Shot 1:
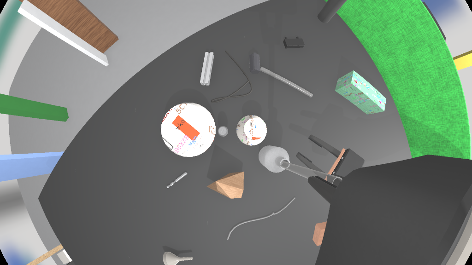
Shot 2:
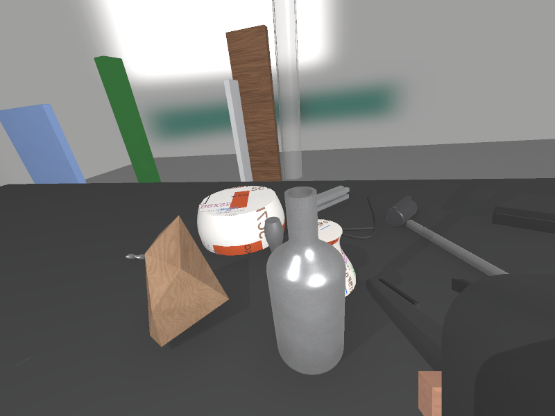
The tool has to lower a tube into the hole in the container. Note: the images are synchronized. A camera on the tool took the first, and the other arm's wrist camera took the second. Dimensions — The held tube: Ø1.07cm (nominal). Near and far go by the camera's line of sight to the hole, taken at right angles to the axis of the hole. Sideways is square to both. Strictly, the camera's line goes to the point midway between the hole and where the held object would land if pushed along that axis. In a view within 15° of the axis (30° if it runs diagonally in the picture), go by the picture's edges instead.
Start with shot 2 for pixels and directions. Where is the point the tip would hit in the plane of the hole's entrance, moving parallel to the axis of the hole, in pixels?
(293, 189)
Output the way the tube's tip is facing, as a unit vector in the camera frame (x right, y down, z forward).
[0.07, 0.92, 0.38]
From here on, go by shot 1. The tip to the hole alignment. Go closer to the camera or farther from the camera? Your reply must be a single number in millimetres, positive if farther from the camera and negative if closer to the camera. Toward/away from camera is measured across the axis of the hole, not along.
5.3
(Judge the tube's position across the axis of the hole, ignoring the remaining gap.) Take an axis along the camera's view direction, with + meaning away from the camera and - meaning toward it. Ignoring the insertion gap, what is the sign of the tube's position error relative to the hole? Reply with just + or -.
-
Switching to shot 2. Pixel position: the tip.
(292, 176)
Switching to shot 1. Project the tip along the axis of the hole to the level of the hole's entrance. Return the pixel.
(281, 163)
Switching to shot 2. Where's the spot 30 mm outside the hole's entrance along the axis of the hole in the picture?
(296, 138)
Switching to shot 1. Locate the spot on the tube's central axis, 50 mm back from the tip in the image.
(293, 168)
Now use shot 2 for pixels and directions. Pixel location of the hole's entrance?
(300, 191)
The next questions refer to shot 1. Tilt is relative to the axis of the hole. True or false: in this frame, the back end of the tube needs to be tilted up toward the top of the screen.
False
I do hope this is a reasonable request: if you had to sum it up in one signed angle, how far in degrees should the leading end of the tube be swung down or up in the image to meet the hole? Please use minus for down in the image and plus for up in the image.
+2°
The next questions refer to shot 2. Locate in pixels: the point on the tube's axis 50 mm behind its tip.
(287, 78)
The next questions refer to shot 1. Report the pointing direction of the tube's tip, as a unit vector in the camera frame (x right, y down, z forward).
[-0.01, 0.09, 1.00]
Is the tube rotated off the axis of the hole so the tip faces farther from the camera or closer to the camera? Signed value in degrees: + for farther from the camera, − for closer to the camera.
2
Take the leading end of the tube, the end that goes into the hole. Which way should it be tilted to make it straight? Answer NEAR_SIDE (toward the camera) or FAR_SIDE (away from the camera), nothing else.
NEAR_SIDE
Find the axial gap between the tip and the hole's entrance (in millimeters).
8.0 mm
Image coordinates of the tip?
(283, 164)
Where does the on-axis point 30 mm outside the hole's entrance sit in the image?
(291, 166)
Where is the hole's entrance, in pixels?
(285, 163)
